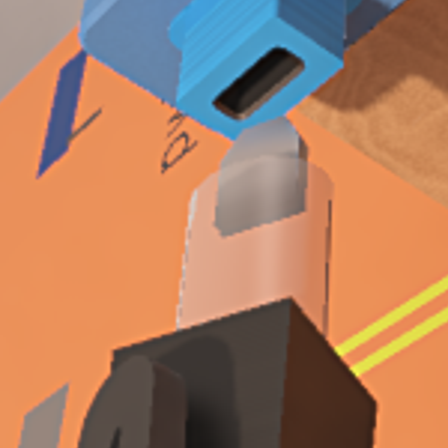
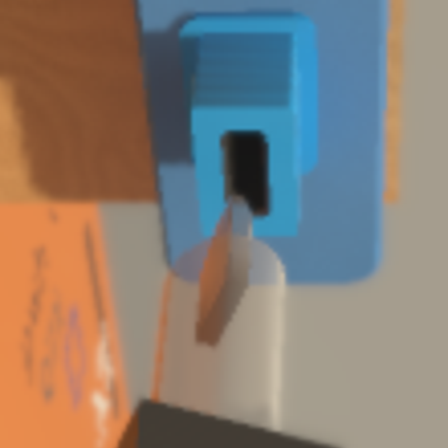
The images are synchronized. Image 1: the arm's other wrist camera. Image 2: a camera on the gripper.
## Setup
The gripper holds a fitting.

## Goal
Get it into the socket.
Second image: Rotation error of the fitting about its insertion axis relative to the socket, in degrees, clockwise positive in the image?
+22

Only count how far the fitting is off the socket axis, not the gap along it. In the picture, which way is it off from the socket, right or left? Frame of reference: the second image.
left

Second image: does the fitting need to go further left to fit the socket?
no

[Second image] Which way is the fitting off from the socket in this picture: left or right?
left
